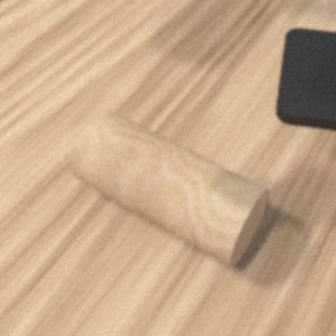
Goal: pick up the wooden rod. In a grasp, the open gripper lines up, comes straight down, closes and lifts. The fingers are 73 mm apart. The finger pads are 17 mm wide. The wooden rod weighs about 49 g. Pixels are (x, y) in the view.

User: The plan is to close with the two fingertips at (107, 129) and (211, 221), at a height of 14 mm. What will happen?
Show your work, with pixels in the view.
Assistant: Way in: a finger hits the wooden rod at (218, 192).
Answer: A finger hits the wooden rod on the way in.
